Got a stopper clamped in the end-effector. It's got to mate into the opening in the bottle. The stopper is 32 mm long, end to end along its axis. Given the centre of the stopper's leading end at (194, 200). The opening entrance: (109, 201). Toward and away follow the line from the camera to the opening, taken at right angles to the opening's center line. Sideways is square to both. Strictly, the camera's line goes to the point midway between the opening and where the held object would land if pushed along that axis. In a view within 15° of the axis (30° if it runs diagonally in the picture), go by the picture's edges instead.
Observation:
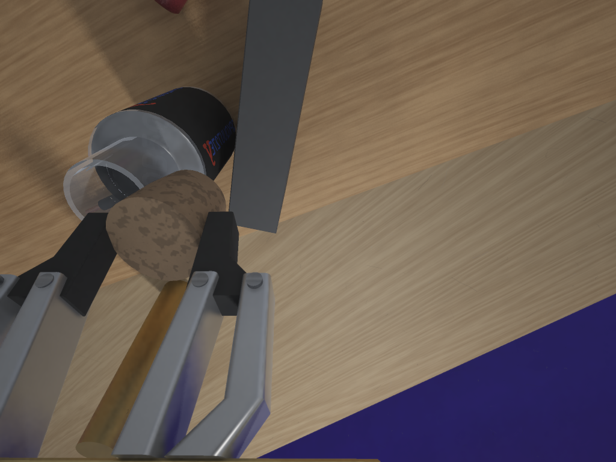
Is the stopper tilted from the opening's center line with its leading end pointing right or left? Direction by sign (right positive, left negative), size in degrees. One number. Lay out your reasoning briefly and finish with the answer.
Leading end at (194, 200)
30 mm back along its center line: (157, 239)
If it were straight, that would be at (164, 240)
The difference has a component of 5.5 px left
At about 3.07 px/mm, that's 5.5 / 3.07 = 1.8 mm
Its tail end leans asin(1.8 / 30) = 3° that way, so its leading end points right
=> 3

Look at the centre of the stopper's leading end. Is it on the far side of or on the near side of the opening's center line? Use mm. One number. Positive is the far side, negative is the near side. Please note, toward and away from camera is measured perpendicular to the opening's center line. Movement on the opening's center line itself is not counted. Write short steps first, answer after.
Leading end at (194, 200), opening at (109, 201)
Gap along the axis ≈ 2.4 mm
Pushed straight in, it lands at (196, 198)
Its miss has a component of 57.6 px to the near side
Scale that way ≈ 1.9 px/mm
Offset = 57.6 / 1.9 = 30.3 mm
=> -30.3

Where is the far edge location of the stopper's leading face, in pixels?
(175, 218)

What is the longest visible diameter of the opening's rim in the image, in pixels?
84 px

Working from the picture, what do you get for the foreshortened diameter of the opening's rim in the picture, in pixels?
58 px

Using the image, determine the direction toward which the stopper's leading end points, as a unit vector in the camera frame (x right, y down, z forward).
[0.12, -0.52, 0.84]

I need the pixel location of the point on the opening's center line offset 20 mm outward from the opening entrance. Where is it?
(79, 225)

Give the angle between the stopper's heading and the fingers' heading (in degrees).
18°
